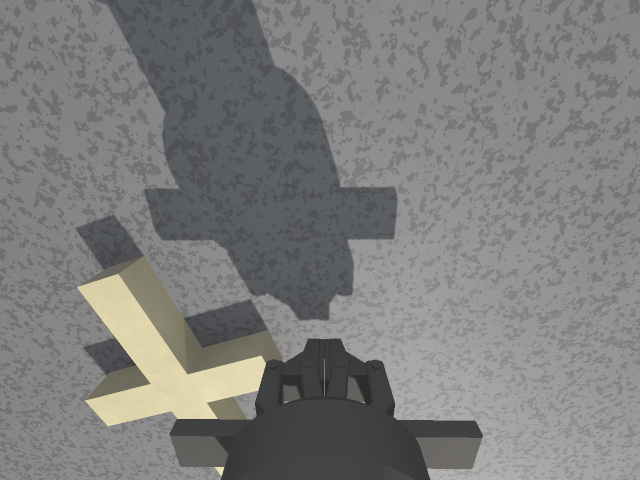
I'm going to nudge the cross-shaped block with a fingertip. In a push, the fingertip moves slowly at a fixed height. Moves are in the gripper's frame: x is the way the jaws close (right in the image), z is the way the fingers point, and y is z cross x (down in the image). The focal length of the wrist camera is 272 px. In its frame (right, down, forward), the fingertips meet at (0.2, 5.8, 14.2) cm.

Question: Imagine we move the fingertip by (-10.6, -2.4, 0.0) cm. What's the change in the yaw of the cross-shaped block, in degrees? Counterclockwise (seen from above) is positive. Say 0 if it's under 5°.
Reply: 40

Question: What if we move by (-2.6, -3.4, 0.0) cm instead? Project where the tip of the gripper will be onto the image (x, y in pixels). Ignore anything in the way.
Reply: (268, 295)

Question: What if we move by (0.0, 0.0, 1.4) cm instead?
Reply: (324, 332)

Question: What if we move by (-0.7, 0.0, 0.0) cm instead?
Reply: (310, 350)
